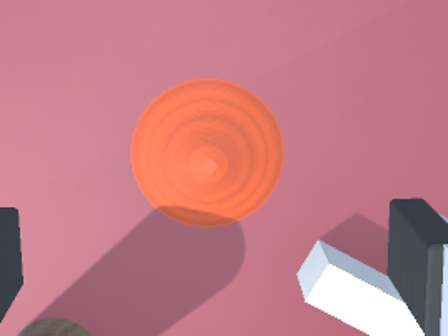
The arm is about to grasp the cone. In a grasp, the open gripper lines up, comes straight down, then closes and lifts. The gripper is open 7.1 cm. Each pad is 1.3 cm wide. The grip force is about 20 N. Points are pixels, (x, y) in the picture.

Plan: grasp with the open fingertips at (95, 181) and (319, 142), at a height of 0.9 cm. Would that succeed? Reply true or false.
false
